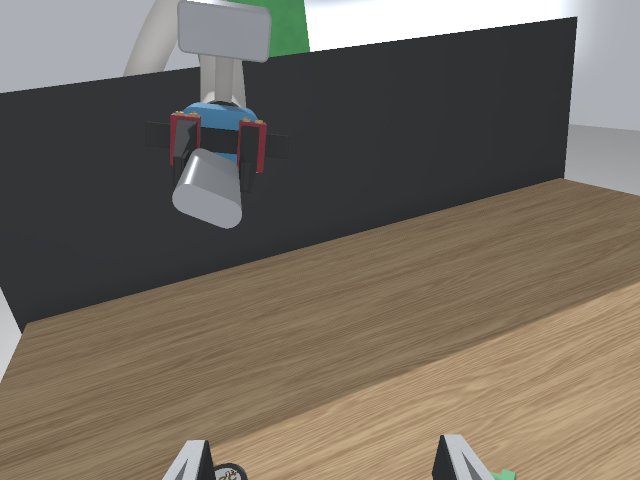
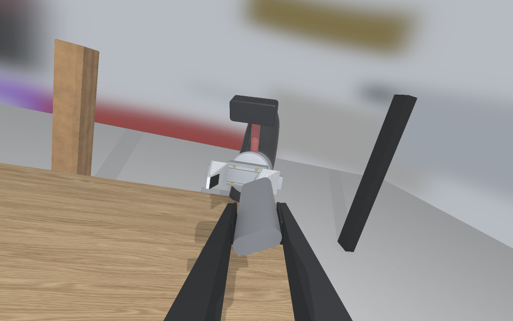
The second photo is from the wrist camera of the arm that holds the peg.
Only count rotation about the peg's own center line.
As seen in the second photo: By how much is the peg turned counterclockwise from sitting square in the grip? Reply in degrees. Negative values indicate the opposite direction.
19
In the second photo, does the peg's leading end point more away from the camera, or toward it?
Away
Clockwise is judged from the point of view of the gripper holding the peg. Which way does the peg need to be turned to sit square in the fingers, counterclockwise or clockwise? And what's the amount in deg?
Clockwise, 19°
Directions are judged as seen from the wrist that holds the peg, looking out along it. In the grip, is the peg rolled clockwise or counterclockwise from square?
Counterclockwise
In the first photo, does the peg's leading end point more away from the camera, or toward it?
Toward
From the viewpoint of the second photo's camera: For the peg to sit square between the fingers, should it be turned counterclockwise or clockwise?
Clockwise
